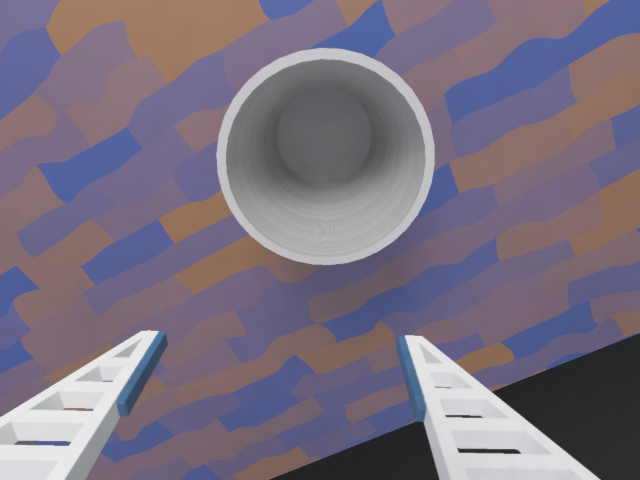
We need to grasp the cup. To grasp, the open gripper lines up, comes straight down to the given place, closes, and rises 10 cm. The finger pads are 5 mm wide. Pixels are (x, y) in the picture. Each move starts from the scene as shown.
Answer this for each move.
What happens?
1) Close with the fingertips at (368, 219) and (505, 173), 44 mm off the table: A finger hits the cup on the way in.
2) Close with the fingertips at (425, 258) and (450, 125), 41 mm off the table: The fingers miss it, and close on air.
